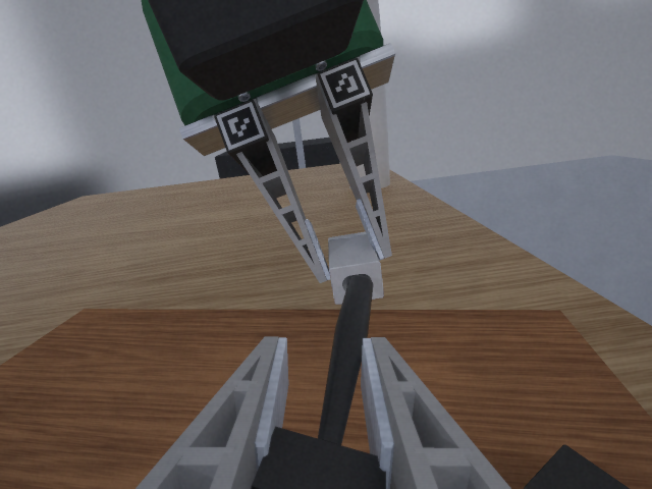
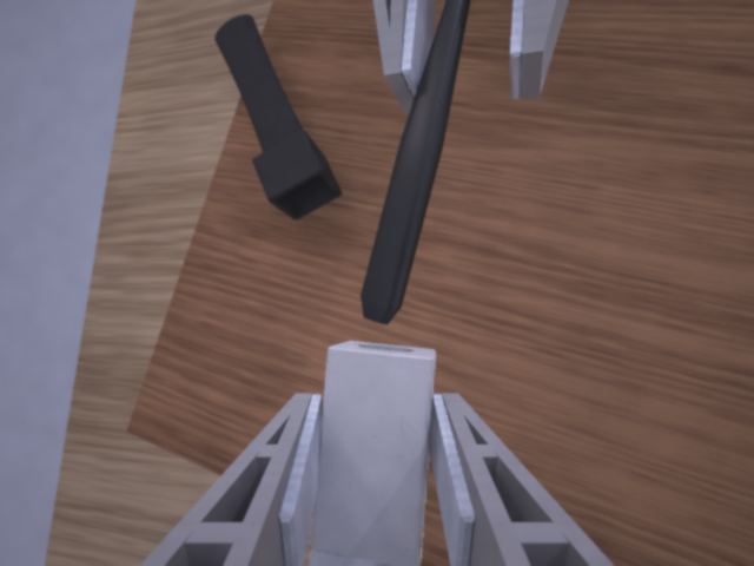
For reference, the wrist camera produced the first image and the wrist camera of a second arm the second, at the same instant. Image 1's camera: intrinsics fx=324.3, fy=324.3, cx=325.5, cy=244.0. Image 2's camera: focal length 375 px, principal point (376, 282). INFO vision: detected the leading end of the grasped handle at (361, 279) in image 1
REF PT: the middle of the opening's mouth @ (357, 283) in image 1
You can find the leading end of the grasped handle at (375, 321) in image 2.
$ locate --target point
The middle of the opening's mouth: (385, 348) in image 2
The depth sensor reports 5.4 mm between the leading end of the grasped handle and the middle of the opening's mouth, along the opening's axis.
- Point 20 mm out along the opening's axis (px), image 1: (363, 309)
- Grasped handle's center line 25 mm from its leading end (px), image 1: (355, 312)
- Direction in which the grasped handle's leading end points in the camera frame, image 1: [0.18, -0.29, 0.94]
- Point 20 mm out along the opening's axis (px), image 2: (393, 250)
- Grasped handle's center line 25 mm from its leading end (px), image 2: (408, 195)
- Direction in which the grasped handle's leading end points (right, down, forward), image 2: [-0.25, 0.97, 0.01]
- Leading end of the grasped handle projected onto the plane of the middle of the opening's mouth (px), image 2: (373, 349)
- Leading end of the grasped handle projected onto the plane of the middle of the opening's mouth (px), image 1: (360, 273)

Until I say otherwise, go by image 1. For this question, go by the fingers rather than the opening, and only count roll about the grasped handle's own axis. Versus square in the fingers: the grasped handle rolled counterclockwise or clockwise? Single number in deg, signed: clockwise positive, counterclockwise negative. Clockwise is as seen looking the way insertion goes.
+9

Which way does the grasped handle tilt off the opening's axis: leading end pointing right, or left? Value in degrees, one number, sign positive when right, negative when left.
+10

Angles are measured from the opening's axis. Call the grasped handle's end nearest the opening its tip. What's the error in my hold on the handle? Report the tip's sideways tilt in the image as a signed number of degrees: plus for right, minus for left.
10°

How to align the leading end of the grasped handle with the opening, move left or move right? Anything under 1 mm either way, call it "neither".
Left

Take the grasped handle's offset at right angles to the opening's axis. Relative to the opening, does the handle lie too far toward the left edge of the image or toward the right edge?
It lies too far toward the right edge.

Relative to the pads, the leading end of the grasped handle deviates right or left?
Right

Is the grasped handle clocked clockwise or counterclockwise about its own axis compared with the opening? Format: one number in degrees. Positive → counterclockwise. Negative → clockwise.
-19

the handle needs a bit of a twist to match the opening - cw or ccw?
ccw

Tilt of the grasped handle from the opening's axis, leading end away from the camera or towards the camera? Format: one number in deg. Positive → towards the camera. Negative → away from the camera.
-3

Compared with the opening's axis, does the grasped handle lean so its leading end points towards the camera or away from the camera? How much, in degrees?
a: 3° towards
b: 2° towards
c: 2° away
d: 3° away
d

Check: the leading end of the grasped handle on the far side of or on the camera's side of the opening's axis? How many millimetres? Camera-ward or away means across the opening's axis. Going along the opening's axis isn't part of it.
3.7 mm to the camera's side

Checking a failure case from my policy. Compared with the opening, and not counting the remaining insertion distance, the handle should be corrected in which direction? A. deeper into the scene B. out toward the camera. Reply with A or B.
A

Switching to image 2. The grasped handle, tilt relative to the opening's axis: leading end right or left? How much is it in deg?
10° left

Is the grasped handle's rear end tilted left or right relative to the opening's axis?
Right
